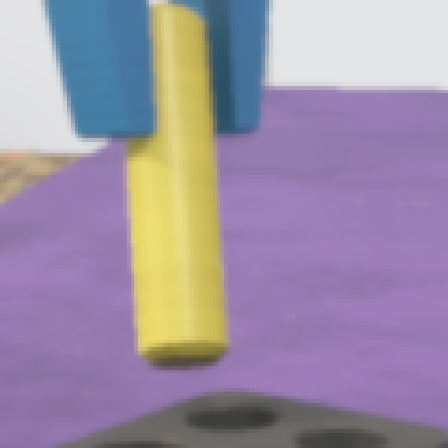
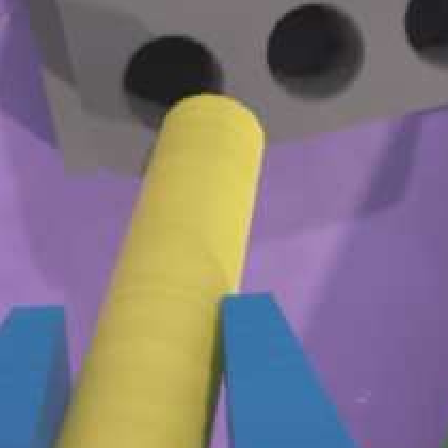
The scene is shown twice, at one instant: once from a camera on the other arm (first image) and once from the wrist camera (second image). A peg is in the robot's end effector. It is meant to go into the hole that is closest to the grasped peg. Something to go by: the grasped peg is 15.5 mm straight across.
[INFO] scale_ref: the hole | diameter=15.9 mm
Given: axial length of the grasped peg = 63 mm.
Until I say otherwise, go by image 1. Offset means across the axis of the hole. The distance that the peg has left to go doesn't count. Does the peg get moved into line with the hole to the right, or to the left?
right

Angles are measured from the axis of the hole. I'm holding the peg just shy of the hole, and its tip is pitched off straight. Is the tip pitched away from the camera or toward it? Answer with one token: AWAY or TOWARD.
TOWARD

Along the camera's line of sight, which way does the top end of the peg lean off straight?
Away from the camera

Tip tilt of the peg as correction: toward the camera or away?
As correction, the tip should be tilted 28° away from the camera.

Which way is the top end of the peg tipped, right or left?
It's tipped left.
